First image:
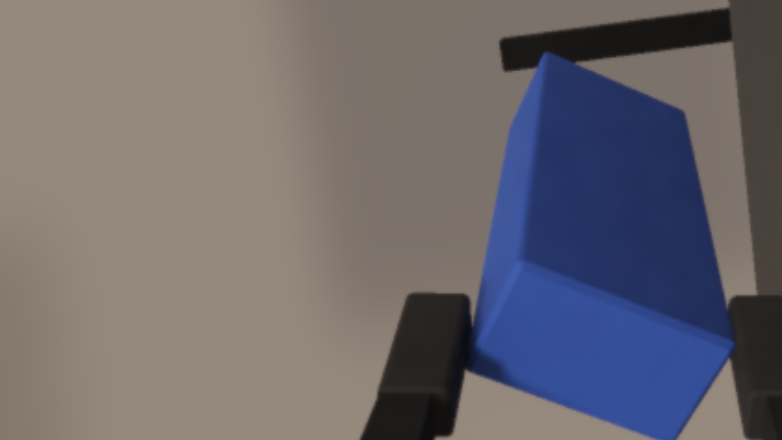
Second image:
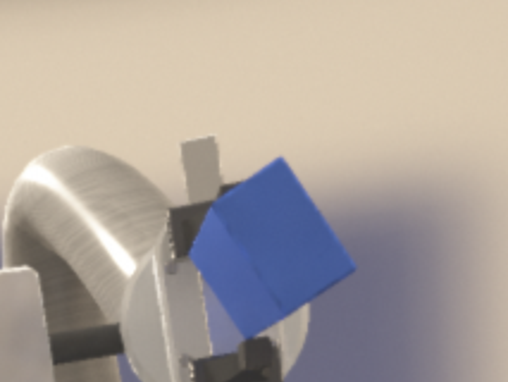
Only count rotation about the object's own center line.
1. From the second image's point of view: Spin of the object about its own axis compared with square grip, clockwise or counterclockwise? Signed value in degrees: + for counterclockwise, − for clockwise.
25
